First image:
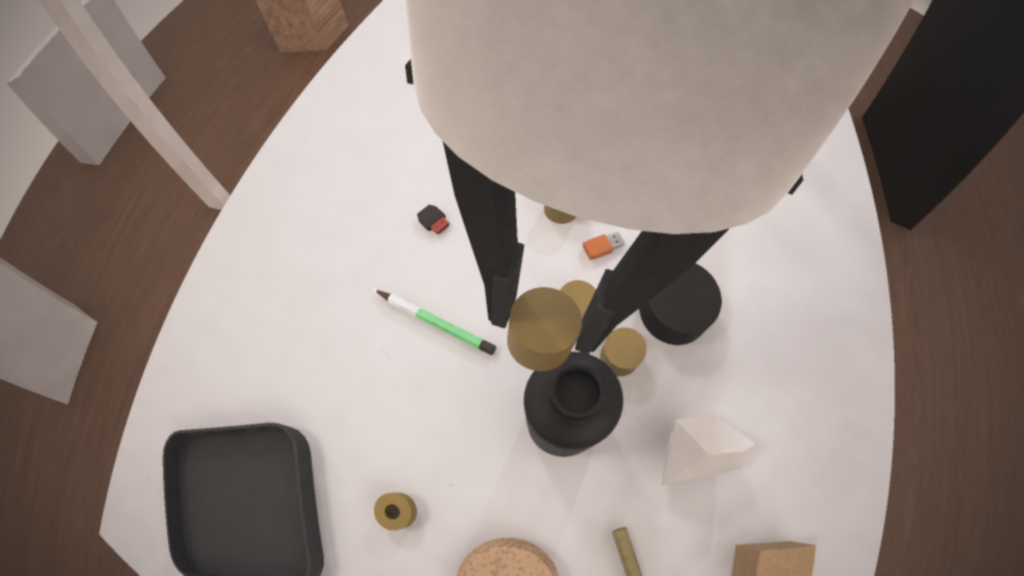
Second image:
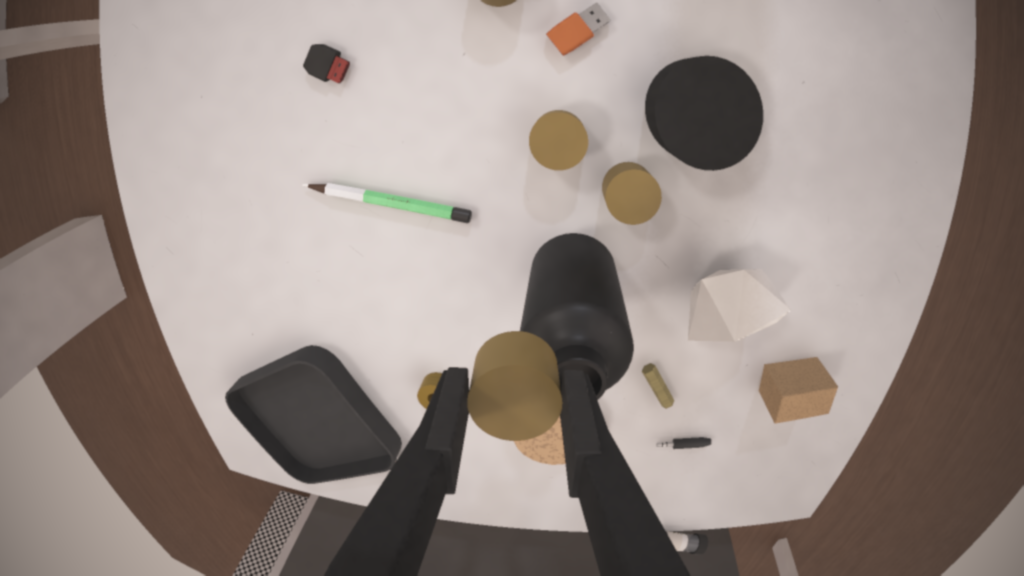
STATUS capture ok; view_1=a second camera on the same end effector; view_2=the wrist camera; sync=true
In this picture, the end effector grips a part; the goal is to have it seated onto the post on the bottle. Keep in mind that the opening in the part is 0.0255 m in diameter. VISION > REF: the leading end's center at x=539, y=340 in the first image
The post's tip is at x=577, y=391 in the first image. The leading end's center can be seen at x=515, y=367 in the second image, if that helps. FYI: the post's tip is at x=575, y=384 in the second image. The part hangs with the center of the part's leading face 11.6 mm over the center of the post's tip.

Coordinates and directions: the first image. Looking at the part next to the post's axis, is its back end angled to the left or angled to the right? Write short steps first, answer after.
Leading end at x=539, y=340
20 mm back along its center line: x=545, y=321
If it were straight, that would be at x=539, y=325
The difference has a component of 5.8 px to the right
At about 2.48 px/mm, that's 5.8 / 2.48 = 2.3 mm
Its back end leans asin(2.3 / 20) = 7° that way, so its leading end points to the left
Final answer: right
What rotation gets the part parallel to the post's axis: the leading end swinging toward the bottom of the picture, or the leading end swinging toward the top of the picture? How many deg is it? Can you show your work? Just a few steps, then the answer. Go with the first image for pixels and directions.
Leading end at x=539, y=340
20 mm back along its center line: x=545, y=321
If it were straight, that would be at x=539, y=325
The difference has a component of 3.5 px toward the top of the picture
At about 2.33 px/mm, that's 3.5 / 2.33 = 1.5 mm
Its back end leans asin(1.5 / 20) = 4° that way, so its leading end points toward the bottom of the picture
Final answer: 4° up
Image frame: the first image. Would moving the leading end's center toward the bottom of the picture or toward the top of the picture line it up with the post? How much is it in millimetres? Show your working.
Leading end at x=539, y=340, post at x=577, y=391
Gap along the axis ≈ 11.6 mm
Pushed straight on, it lands at x=539, y=347
Its miss has a component of 44.3 px toward the top of the picture
Scale that way ≈ 2.09 px/mm
Offset = 44.3 / 2.09 = 21.2 mm
Final answer: 21.2 mm down
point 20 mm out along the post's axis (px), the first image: x=582, y=381
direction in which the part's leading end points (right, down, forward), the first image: [-0.06, 0.48, 0.87]
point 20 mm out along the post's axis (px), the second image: x=576, y=419
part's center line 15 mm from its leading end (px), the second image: x=515, y=391
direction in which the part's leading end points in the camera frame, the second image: [0.02, -0.35, 0.93]
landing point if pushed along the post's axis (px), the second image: x=519, y=349
